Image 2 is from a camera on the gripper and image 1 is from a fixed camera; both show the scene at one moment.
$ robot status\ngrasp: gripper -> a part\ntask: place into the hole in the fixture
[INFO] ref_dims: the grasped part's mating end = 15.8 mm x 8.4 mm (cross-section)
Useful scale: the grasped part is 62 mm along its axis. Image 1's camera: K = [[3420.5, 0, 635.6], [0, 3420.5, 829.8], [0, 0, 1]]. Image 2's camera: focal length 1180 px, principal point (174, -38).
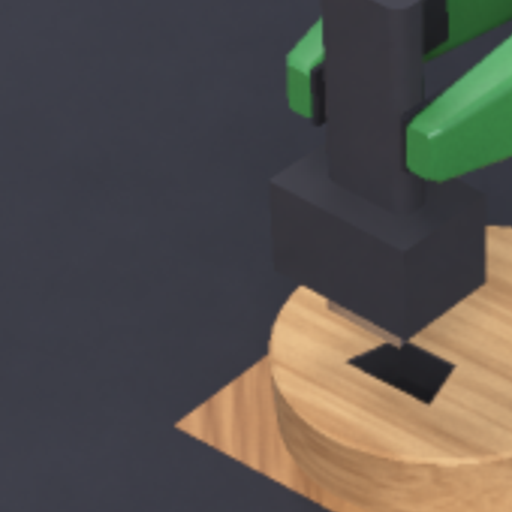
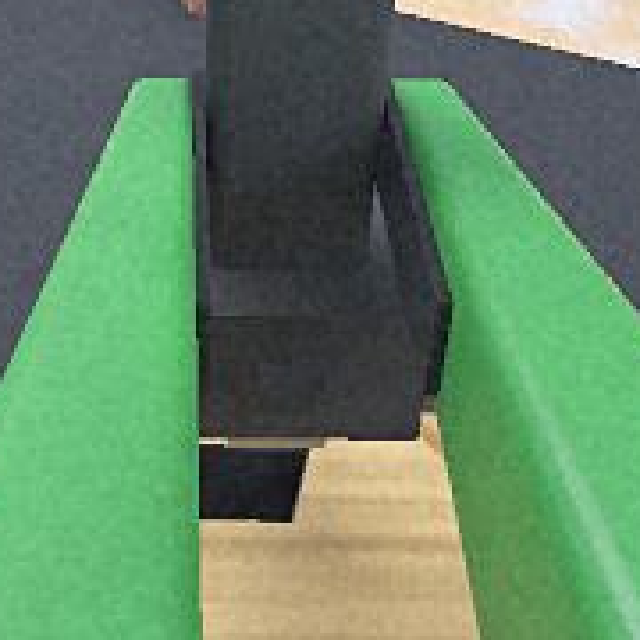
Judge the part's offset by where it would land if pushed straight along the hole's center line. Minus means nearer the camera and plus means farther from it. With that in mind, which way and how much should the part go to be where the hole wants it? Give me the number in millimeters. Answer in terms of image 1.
-1.7 mm

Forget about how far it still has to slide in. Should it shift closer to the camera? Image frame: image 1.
Yes

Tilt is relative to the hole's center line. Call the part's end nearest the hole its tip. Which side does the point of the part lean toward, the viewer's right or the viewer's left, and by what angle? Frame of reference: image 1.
The viewer's left, 2.8°

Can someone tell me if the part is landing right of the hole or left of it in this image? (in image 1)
It's landing left of it.
